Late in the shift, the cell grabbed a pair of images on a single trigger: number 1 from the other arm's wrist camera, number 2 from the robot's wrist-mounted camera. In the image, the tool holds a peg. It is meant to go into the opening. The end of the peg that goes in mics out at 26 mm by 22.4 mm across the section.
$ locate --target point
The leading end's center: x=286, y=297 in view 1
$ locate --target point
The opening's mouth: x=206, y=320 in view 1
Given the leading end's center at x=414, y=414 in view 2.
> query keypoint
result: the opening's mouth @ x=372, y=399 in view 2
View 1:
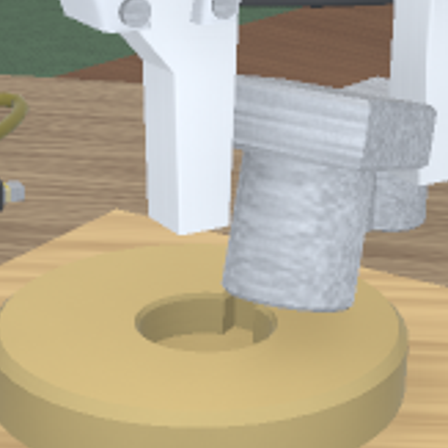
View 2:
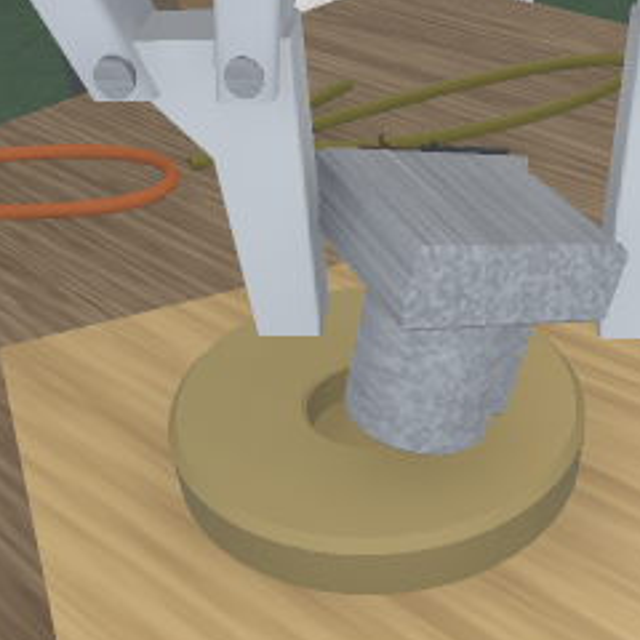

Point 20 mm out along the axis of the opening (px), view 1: x=211, y=209
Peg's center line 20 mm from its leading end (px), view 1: x=306, y=178
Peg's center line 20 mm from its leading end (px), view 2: x=444, y=298
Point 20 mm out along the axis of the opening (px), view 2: x=366, y=298
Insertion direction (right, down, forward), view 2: [0.03, 0.71, 0.71]
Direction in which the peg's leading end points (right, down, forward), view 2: [-0.20, 0.76, 0.62]
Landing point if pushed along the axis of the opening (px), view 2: x=415, y=448
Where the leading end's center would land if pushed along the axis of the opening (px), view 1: x=284, y=336
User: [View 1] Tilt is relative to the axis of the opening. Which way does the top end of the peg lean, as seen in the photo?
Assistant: Right
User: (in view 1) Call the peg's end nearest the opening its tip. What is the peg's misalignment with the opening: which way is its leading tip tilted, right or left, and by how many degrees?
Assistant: Left, 7 degrees
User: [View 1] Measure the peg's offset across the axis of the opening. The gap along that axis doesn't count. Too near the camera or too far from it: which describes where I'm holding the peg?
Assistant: Too near the camera.
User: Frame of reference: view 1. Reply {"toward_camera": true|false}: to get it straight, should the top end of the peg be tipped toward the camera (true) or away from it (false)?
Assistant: {"toward_camera": true}
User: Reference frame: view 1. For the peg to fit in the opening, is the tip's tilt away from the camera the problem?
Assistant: No
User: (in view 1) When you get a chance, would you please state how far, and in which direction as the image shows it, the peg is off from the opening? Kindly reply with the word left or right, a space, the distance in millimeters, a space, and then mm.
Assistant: right 13.4 mm
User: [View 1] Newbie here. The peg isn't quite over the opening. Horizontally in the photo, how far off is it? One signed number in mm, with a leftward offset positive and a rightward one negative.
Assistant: -13.4 mm
